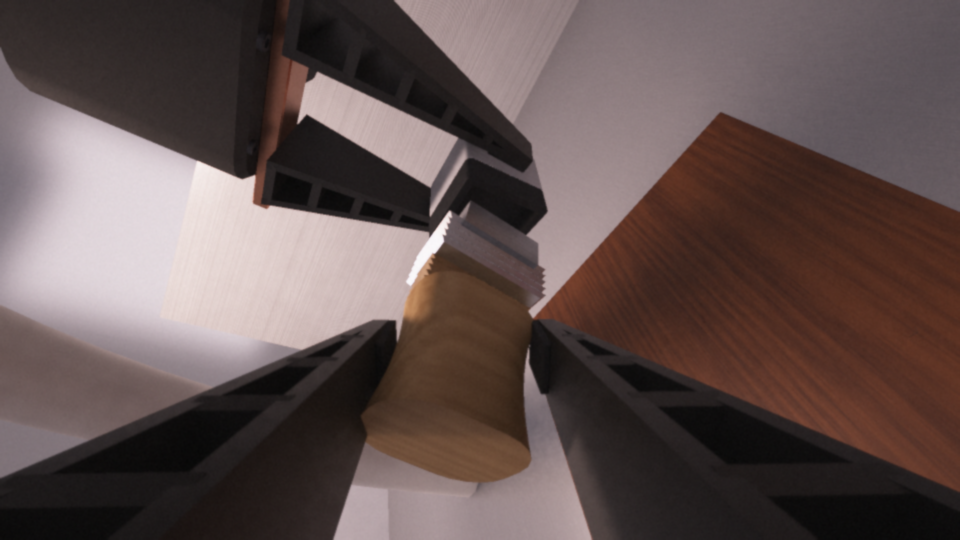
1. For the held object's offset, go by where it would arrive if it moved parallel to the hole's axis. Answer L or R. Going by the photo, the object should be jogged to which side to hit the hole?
R
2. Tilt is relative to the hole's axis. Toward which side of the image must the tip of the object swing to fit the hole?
Left
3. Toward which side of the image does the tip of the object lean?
Right
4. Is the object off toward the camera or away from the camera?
toward the camera
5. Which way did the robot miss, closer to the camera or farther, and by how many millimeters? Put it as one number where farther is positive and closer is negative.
-2.6 mm
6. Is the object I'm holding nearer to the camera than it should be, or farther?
It's nearer than it should be.
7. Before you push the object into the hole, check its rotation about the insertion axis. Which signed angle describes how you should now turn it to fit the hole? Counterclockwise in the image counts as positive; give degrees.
+2.4°
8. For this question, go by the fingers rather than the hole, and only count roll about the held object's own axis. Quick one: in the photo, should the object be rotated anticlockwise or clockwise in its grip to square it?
It should be rotated anticlockwise in its grip.
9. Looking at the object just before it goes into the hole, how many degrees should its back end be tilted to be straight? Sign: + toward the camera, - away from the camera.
-11.7°
